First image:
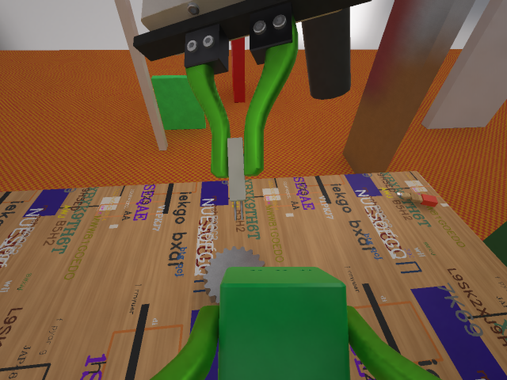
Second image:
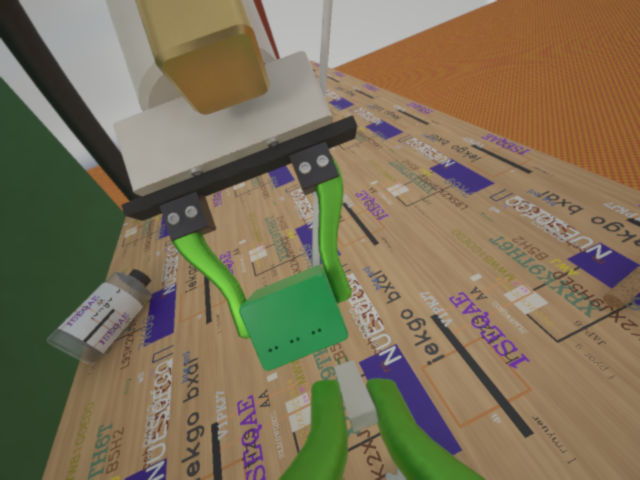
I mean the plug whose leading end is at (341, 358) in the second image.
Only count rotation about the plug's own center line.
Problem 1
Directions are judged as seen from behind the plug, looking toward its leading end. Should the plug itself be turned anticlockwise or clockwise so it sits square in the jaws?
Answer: clockwise
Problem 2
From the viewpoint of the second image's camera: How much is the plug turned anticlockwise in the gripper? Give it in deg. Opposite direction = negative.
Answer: 17.5
